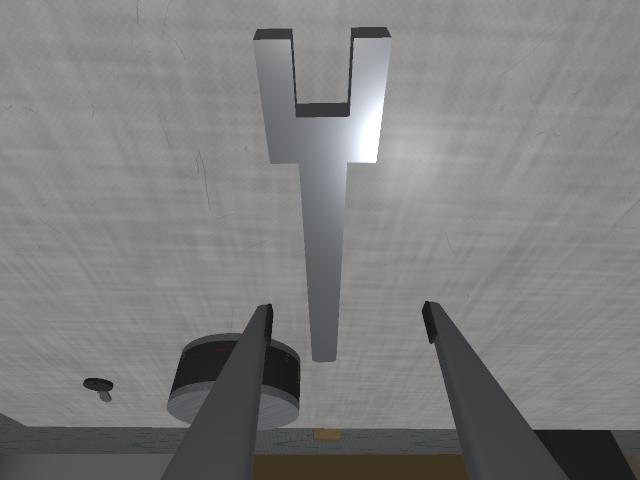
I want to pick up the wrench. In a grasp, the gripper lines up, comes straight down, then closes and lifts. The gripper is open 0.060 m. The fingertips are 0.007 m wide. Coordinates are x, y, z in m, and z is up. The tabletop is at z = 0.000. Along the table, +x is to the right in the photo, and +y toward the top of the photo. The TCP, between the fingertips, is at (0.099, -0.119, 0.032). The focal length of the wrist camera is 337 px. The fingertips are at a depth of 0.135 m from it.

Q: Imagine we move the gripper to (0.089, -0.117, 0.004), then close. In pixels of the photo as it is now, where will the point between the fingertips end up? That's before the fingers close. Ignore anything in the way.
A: (321, 251)

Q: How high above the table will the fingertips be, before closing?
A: 0.004 m

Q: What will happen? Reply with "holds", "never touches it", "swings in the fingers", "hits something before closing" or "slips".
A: holds

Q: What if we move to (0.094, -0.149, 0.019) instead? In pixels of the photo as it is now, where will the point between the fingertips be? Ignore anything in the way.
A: (331, 317)
